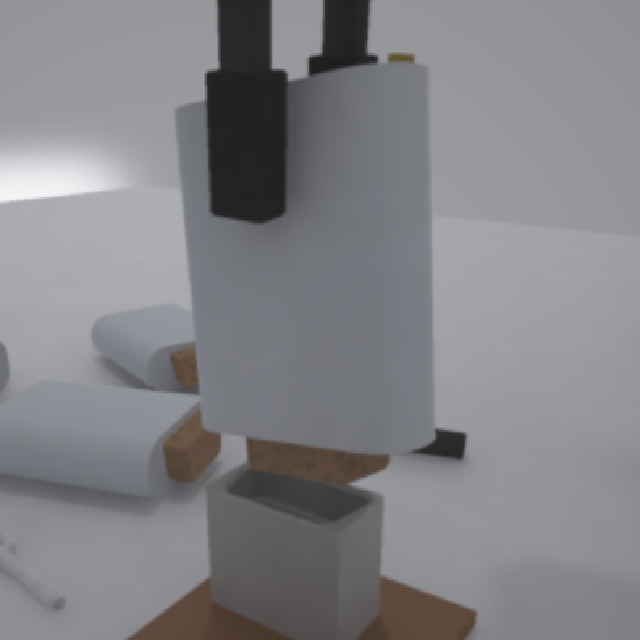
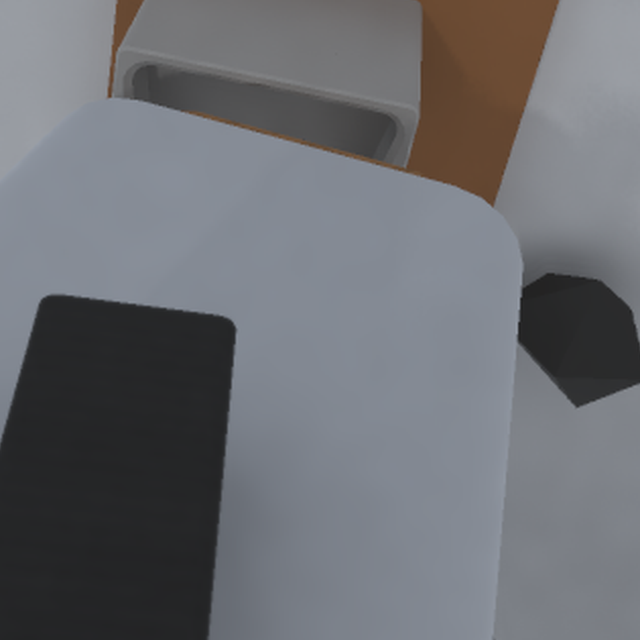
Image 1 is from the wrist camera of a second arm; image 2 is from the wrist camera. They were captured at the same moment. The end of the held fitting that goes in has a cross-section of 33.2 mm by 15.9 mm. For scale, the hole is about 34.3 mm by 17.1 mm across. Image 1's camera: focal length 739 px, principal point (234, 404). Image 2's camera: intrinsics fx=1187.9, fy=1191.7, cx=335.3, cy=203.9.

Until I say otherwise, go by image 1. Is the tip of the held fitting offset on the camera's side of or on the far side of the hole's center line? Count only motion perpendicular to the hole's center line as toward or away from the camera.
Camera's side
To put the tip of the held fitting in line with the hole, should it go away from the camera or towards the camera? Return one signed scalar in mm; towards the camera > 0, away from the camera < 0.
-3.5
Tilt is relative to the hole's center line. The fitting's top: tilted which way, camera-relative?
Away from the camera.
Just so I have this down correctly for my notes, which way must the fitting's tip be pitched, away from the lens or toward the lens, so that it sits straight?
Away
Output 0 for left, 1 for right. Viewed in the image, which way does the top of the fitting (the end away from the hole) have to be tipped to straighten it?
1
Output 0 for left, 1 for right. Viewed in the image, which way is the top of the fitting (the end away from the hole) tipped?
0
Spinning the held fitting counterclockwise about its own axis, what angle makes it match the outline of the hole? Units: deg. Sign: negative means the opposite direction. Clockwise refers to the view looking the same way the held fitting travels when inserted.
0
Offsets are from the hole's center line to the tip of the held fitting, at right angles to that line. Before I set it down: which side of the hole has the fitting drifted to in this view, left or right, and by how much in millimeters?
Right, 4.7 millimeters
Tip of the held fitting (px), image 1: (312, 466)
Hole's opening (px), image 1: (292, 490)
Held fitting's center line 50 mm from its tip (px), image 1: (300, 247)
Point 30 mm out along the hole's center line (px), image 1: (292, 373)
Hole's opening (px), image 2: (256, 150)
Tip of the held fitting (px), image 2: (294, 195)
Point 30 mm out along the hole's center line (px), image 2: (221, 289)
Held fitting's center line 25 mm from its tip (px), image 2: (244, 295)
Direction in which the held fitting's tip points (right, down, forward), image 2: [0.18, -0.43, 0.88]
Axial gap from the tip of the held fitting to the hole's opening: 8.2 mm
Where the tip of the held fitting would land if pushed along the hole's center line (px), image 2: (300, 161)
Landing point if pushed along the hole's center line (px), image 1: (312, 497)
